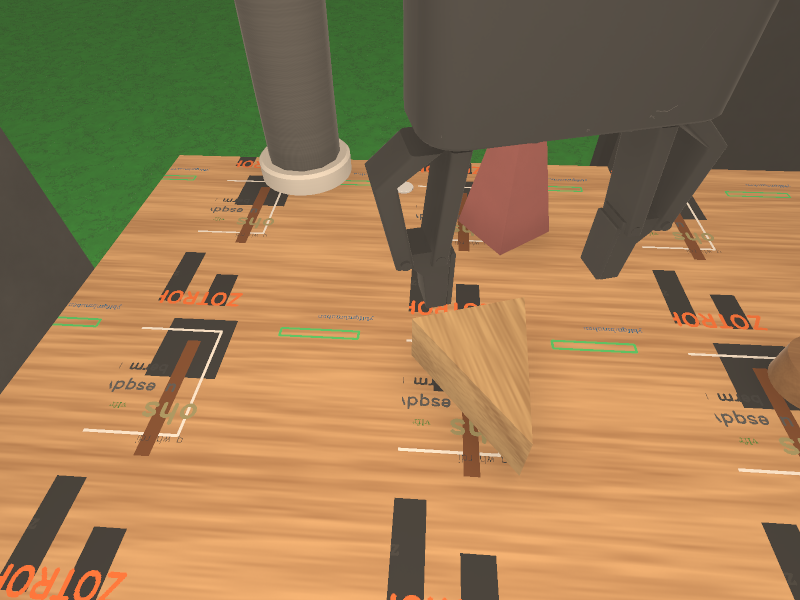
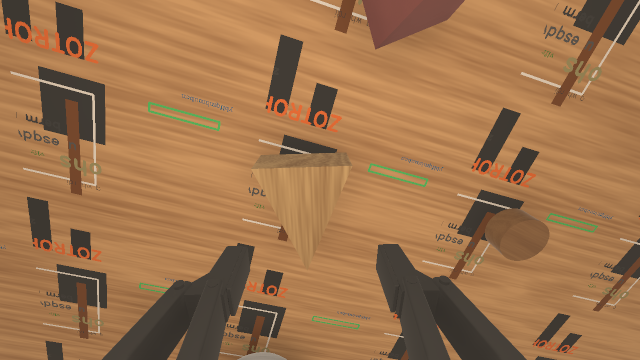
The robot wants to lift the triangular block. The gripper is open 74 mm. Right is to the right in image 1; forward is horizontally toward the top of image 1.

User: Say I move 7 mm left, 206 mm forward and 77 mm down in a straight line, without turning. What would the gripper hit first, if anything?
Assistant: The plastic pyramid
